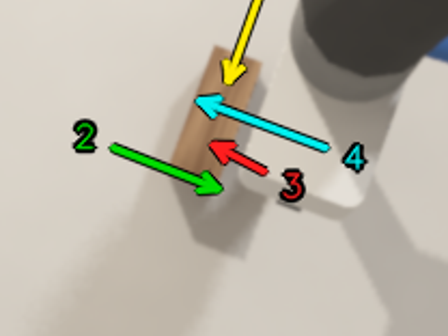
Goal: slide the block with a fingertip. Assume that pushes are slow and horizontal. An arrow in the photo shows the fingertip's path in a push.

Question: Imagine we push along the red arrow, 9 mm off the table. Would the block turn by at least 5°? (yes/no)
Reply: yes
